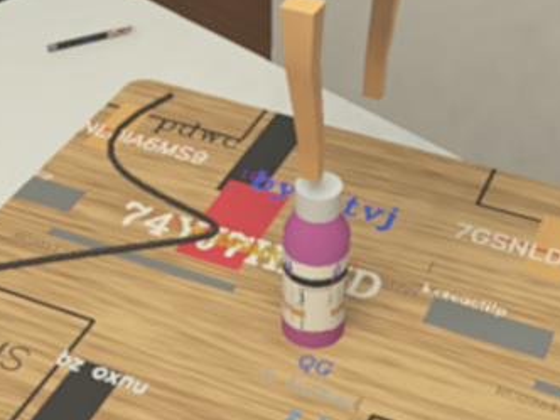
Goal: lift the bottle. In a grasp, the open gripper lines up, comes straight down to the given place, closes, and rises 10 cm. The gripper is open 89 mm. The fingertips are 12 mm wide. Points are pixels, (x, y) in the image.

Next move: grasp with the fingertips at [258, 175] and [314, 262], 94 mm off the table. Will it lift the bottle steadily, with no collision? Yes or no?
No
